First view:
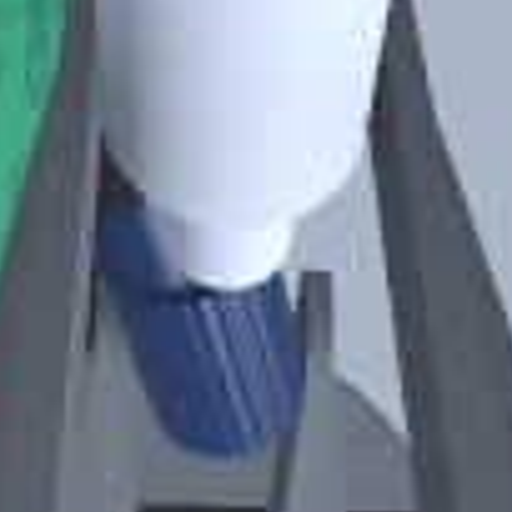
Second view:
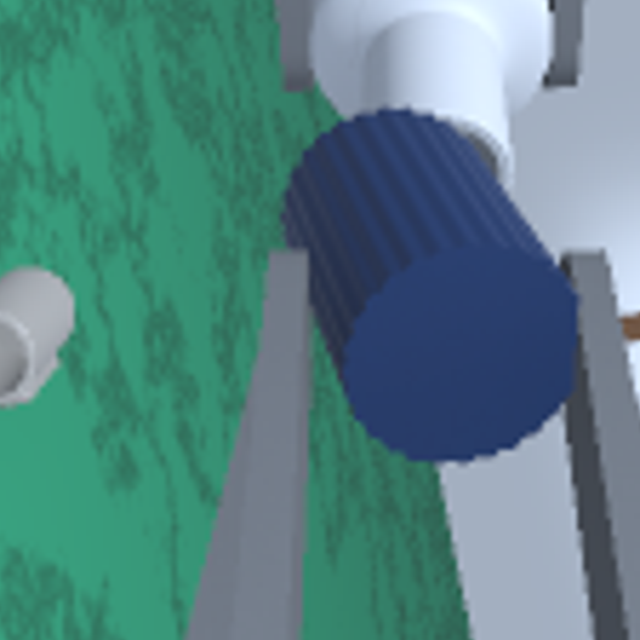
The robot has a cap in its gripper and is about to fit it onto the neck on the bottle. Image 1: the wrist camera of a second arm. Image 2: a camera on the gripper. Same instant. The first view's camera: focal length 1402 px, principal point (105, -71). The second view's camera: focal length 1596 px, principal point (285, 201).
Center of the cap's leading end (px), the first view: (180, 236)
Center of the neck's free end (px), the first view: (226, 232)
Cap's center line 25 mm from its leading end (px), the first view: (223, 370)
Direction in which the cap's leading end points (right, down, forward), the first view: [-0.25, -0.80, -0.55]
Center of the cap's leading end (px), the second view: (384, 206)
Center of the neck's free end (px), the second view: (437, 175)
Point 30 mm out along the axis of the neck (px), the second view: (450, 394)
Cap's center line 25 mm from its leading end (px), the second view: (454, 336)
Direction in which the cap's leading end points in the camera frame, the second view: [-0.18, -0.42, 0.89]
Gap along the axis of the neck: 3 mm
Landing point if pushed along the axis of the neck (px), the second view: (384, 185)
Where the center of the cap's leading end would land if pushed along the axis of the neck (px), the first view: (180, 221)

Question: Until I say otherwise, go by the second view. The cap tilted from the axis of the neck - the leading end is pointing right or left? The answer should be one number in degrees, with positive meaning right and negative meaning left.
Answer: -13

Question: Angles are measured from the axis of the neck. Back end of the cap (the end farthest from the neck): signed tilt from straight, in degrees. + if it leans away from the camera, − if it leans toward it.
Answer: -12°

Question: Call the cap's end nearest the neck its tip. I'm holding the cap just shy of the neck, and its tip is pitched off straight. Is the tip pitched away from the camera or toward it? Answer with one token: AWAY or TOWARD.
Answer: AWAY

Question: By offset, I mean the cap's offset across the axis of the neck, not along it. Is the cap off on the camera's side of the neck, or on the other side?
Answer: the other side

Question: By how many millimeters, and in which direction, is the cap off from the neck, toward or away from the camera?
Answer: 1 mm away from the camera

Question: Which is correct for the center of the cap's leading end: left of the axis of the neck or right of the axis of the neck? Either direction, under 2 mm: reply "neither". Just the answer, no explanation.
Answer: Left

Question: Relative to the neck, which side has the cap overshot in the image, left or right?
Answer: Left
